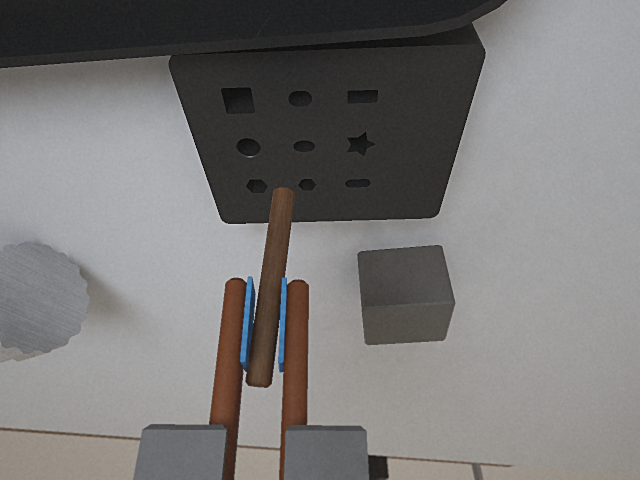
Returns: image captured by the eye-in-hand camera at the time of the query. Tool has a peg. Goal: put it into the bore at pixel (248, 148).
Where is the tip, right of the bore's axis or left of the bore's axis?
right
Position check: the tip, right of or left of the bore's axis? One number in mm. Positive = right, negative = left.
+11
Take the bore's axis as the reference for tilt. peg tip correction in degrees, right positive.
-2.8
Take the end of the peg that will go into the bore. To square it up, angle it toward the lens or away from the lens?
Away from the lens
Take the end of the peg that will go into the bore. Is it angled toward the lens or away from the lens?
Toward the lens
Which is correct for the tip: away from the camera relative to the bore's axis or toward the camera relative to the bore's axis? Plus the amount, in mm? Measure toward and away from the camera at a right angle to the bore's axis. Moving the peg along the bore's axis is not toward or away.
5 mm toward
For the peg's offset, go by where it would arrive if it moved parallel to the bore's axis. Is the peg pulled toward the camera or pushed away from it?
pulled
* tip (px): x=284, y=190
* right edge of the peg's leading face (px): x=292, y=191
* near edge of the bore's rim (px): x=249, y=139
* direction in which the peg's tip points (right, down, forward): [0.08, -0.91, 0.40]
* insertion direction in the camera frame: [-0.01, -0.79, 0.61]
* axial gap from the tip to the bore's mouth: 21 mm
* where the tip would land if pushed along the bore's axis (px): x=287, y=139
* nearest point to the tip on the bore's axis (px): x=241, y=198
